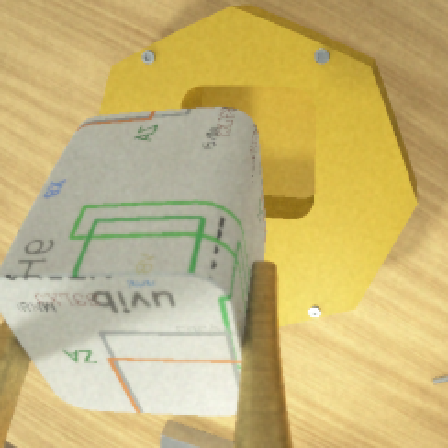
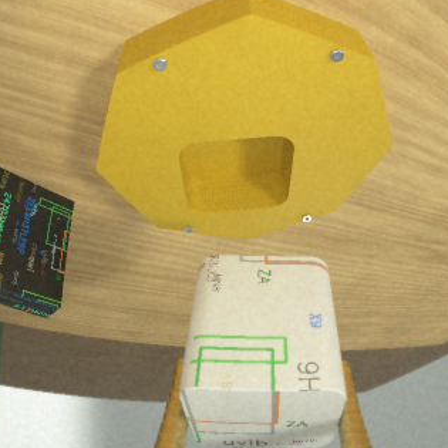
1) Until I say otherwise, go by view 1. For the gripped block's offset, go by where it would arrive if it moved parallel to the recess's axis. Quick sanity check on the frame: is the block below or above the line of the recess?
Above
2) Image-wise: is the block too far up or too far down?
Too far up
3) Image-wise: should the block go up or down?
Down
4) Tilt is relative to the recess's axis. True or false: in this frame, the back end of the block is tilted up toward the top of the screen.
False
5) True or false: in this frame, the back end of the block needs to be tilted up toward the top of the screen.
True
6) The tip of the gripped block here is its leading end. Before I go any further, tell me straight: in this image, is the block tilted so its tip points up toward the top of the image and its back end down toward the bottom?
Yes
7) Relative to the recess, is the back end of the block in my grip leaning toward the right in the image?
Yes
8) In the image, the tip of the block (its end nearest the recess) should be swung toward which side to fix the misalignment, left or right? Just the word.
right
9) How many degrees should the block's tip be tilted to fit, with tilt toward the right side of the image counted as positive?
9°
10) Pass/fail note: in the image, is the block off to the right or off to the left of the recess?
Off to the left
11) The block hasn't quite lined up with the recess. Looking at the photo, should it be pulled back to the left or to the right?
It should be pulled back to the right.
